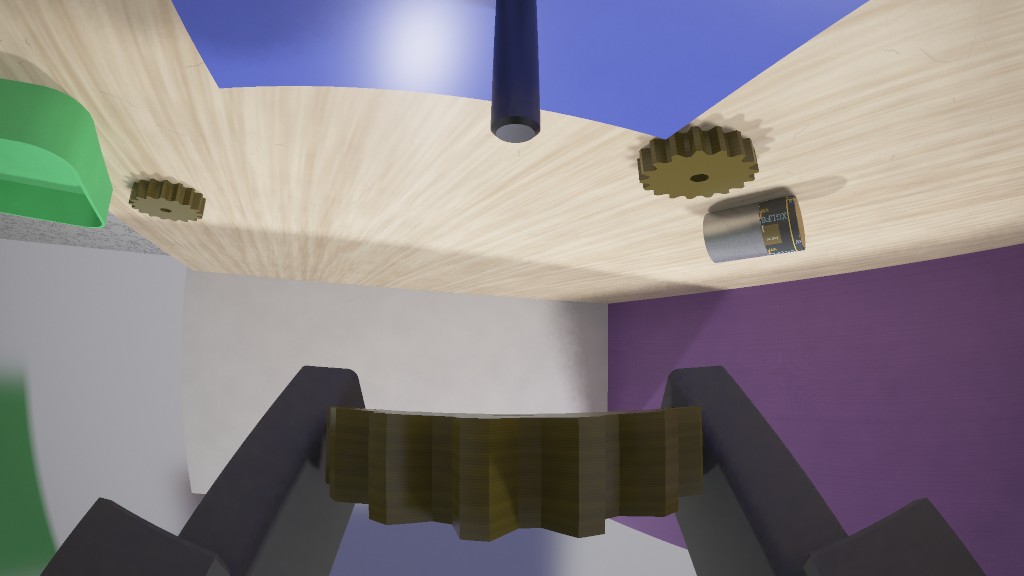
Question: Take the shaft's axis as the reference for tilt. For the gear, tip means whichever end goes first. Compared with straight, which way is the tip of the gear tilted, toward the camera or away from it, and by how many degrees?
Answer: Away from the camera, 11°
